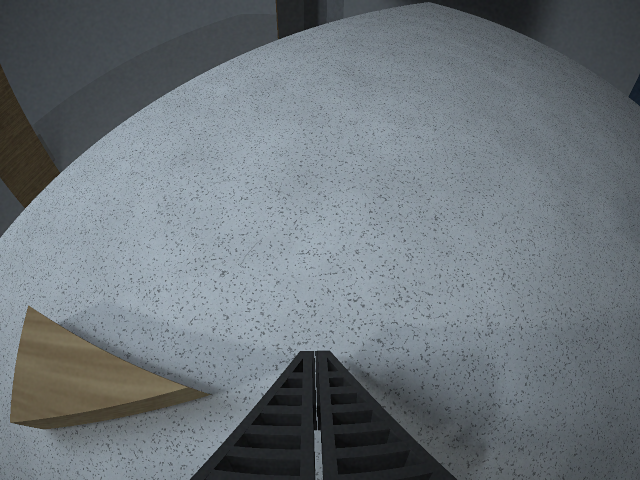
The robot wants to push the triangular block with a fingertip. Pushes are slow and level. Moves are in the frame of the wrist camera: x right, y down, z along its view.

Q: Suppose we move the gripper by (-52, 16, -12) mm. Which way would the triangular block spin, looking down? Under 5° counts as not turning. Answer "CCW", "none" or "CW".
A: none

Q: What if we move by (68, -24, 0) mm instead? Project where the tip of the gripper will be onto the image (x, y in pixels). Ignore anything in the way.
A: (489, 293)
